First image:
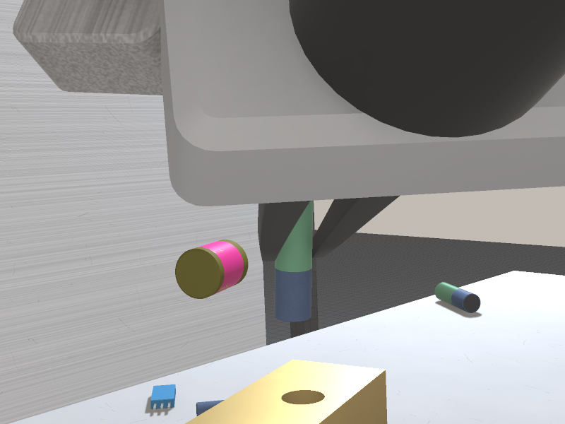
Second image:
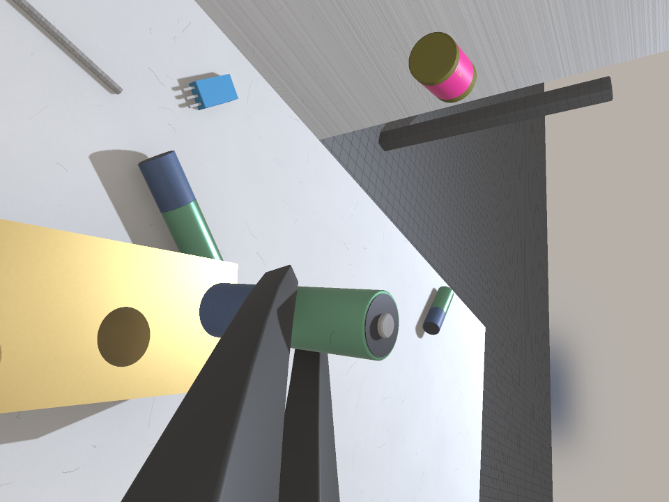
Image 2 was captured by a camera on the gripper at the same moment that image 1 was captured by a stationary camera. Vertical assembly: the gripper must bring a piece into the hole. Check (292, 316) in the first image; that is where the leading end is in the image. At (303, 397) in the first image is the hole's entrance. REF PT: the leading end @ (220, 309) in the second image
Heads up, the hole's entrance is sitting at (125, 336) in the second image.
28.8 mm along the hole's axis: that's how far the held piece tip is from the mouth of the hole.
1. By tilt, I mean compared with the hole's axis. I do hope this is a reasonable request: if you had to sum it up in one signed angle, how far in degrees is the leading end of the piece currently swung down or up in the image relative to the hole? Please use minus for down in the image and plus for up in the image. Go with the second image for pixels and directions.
+5°
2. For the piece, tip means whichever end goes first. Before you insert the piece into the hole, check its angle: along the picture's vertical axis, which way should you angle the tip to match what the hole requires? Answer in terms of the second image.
Down
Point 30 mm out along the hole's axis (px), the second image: (199, 336)
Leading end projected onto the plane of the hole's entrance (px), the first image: (295, 388)
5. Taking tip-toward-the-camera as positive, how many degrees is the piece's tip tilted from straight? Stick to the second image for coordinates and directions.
-4 degrees
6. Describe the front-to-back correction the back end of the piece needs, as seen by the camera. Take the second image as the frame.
Leaning away from the camera
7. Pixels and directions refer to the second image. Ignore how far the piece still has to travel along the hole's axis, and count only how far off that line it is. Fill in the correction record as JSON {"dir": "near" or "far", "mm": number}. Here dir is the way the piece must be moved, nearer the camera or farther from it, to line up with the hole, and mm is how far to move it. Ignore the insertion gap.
{"dir": "near", "mm": 8.1}
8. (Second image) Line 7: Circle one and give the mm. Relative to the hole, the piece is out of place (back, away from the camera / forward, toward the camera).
Back, away from the camera, 8.1 mm
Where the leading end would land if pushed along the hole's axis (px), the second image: (150, 312)
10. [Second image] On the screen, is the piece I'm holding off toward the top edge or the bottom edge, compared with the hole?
top
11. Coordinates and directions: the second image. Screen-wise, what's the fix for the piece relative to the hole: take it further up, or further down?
Take it further down on the screen.
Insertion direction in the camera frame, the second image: [-0.84, 0.09, 0.53]
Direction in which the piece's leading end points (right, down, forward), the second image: [-0.80, 0.01, 0.60]
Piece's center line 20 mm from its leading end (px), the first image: (293, 266)
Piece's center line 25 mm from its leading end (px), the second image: (291, 316)
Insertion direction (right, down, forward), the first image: [0.04, 1.00, 0.09]
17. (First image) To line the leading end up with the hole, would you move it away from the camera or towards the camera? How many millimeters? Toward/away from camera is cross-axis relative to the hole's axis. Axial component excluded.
10.1 mm towards
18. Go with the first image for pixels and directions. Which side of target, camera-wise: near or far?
Far.
